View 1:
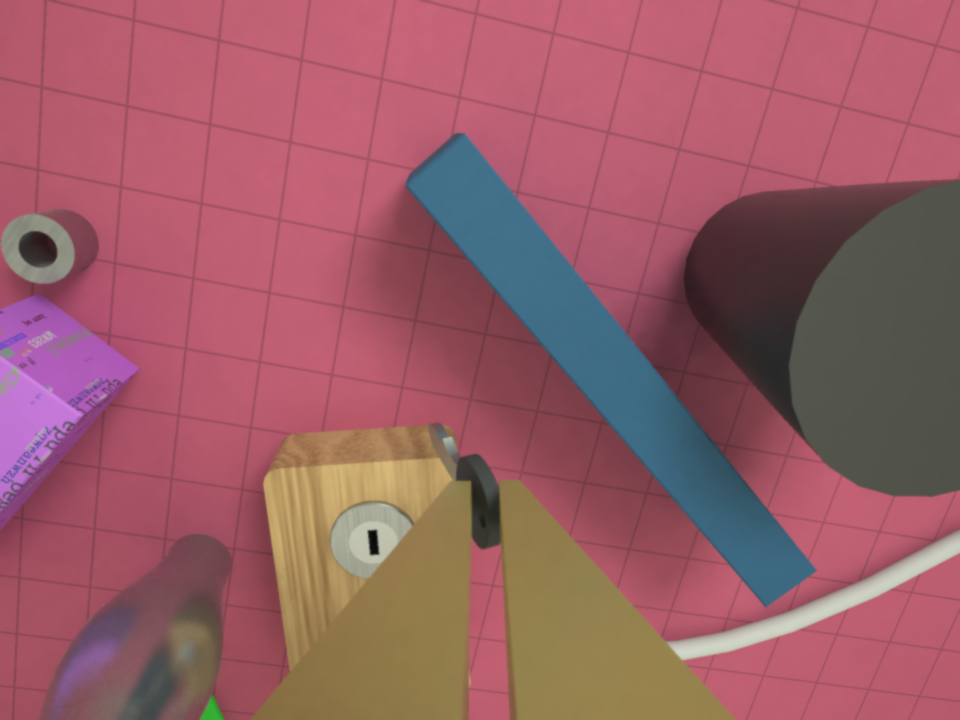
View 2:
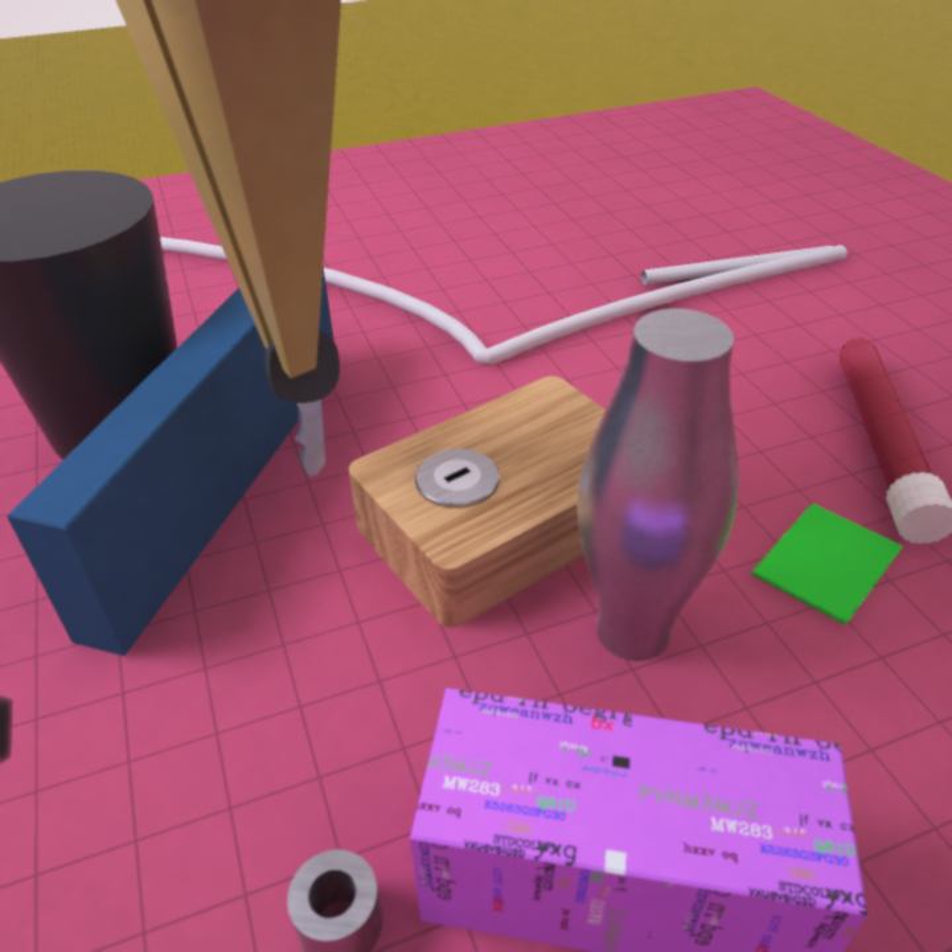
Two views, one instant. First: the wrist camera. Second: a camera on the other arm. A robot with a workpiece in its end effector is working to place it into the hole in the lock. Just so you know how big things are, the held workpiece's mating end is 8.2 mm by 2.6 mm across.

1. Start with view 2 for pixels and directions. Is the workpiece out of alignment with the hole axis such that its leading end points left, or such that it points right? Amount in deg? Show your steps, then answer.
Leading end at (311, 474)
20 mm back along its center line: (306, 408)
If it were straight, that would be at (301, 420)
The difference has a component of 4.3 px right
At about 3.59 px/mm, that's 4.3 / 3.59 = 1.2 mm
Its rear end leans asin(1.2 / 20) = 3° that way, so its leading end points left
Answer: 3° left
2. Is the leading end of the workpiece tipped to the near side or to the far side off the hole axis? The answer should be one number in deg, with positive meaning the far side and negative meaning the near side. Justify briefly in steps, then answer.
If it were straight, the workpiece would be seen about 50° from end-on
It's seen about 72° from end-on
Its rear end leans 72 - 50 = 22° to the far side, so its leading end points to the near side
Answer: -22
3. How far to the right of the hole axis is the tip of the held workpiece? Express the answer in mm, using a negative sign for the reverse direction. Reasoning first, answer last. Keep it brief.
Leading end at (311, 474), hole at (457, 474)
Gap along the axis ≈ 6.2 mm
Pushed straight in, it lands at (314, 489)
Its miss has a component of 143.8 px left
Scale that way ≈ 3.34 px/mm
Offset = 143.8 / 3.34 = 43.1 mm
Answer: -43.1
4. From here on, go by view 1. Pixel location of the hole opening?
(373, 542)
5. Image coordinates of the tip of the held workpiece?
(433, 426)
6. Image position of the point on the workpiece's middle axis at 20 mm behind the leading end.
(459, 470)
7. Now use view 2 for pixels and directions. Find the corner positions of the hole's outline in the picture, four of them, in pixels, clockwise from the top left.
(442, 477), (466, 466), (471, 471), (448, 483)
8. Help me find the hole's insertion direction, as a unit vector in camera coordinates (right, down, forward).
[0.01, 0.75, 0.66]
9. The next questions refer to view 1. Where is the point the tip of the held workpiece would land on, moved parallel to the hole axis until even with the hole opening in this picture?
(432, 418)
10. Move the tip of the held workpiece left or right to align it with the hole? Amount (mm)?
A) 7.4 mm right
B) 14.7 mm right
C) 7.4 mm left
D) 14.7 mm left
D
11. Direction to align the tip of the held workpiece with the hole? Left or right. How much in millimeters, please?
14.7 mm left
